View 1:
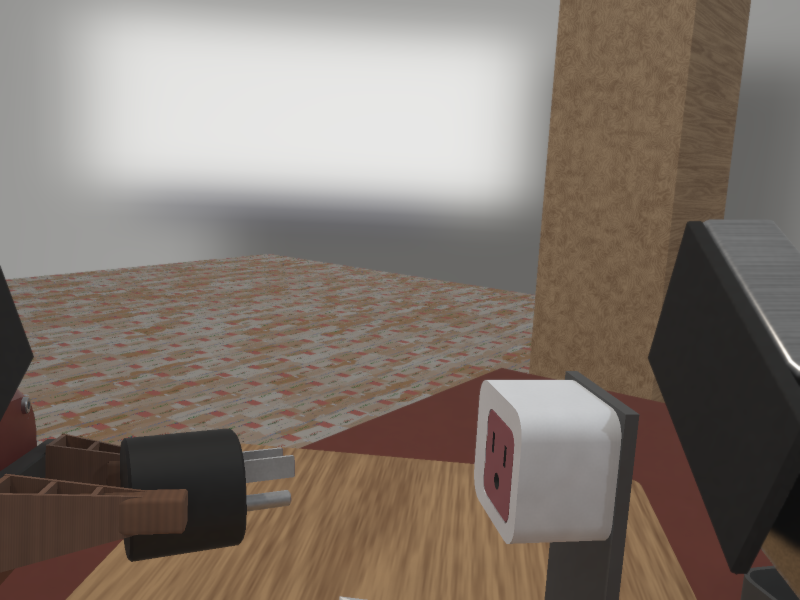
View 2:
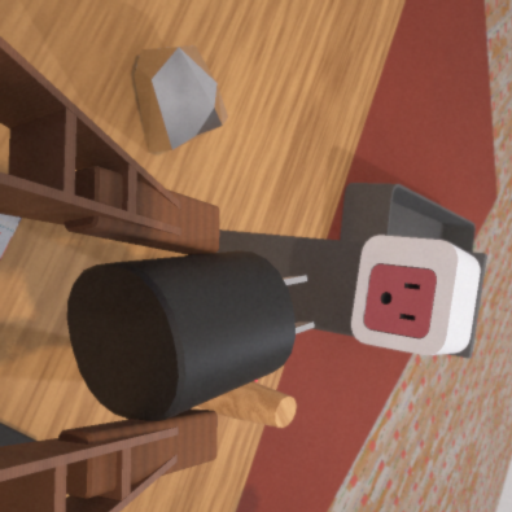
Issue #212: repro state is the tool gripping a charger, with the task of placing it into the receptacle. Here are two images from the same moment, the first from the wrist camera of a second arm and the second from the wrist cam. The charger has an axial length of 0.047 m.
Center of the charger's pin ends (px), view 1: [289, 478]
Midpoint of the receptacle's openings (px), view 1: [497, 464]
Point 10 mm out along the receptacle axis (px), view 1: [468, 464]
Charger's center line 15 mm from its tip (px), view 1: [240, 484]
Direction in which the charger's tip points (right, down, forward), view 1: [0.91, -0.03, 0.41]
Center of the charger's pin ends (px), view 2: [287, 302]
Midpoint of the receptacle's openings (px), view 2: [398, 300]
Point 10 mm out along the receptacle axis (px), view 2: [387, 298]
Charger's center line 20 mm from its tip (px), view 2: [232, 316]
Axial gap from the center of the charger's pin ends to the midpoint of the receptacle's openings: 0.0680 m
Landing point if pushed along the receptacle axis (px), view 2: [394, 314]
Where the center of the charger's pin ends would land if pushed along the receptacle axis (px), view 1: [503, 473]

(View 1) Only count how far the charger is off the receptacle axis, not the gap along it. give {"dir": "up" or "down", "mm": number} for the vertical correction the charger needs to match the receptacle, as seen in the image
{"dir": "up", "mm": 3.1}

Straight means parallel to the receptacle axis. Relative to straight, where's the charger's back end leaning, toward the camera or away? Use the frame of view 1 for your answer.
It's leaning toward the camera.

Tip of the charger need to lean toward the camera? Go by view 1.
Yes

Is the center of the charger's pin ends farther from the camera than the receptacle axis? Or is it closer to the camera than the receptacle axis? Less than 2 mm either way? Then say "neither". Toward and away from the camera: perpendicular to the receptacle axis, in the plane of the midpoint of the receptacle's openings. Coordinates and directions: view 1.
Closer

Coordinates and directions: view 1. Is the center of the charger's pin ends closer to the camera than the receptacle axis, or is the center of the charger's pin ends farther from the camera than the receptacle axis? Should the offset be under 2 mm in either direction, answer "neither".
Closer

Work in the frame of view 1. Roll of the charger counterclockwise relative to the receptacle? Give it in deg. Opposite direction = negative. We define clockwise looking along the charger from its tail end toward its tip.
10

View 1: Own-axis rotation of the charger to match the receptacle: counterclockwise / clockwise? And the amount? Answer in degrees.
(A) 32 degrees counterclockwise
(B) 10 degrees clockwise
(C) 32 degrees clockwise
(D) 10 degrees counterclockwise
B

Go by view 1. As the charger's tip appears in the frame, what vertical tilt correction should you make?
Tip tilted down

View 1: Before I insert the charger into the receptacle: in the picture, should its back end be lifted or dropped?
Lifted
